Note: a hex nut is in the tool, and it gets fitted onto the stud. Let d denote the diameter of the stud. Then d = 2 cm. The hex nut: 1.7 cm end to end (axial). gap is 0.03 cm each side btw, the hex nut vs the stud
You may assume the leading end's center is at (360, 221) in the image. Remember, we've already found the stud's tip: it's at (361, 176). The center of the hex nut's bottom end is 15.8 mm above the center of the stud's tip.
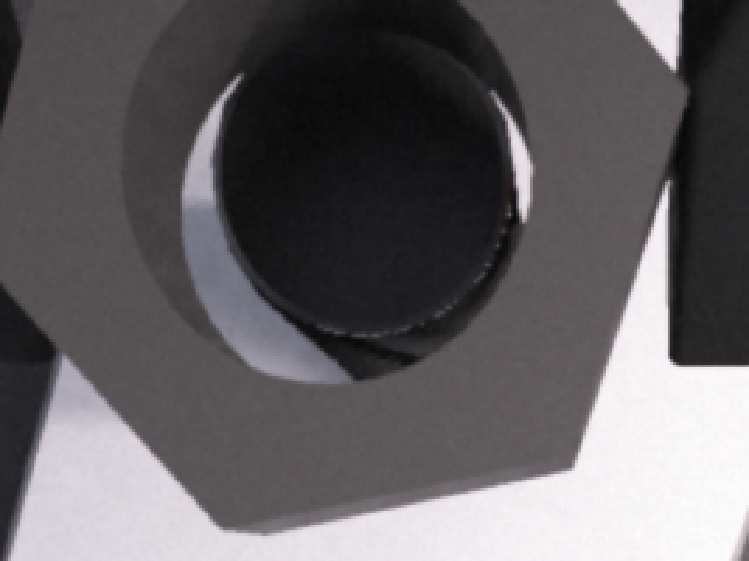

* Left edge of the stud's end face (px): (220, 176)
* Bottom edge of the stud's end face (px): (364, 324)
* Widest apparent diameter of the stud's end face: 302 px
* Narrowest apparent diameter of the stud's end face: 281 px
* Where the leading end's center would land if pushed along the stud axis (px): (382, 258)

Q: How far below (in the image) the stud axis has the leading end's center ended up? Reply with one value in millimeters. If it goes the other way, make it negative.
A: 5.0

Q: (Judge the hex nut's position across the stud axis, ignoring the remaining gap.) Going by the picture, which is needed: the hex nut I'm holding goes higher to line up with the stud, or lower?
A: higher
